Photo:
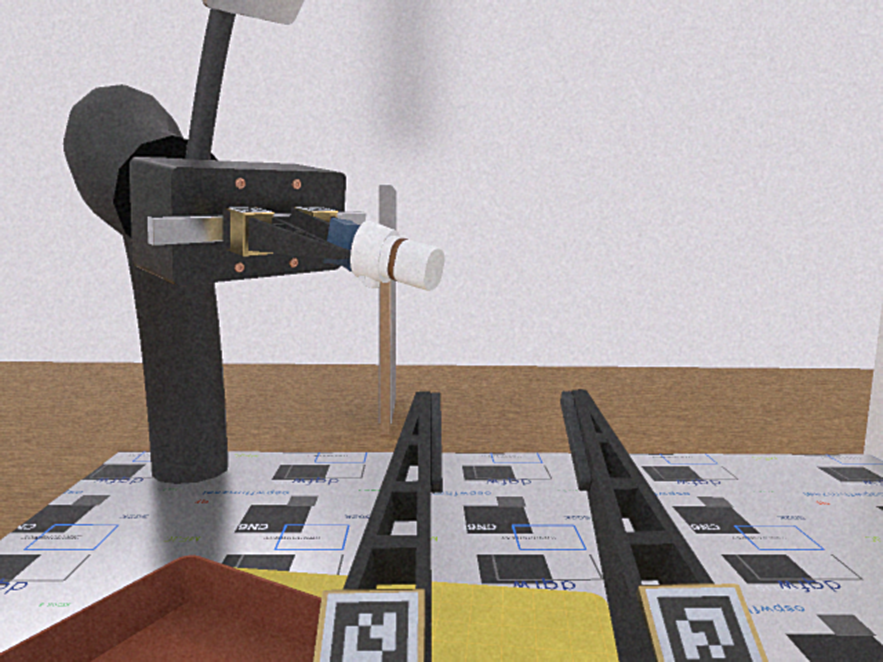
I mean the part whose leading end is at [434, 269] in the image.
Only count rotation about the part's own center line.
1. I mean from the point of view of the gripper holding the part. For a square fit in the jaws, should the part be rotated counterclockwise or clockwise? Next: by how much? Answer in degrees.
8 deg clockwise
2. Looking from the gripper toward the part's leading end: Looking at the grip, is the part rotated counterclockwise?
yes
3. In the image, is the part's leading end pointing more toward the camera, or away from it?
toward
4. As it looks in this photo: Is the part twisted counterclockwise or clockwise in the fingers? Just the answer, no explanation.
clockwise
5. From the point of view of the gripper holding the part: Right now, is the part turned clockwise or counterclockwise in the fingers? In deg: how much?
8 deg counterclockwise
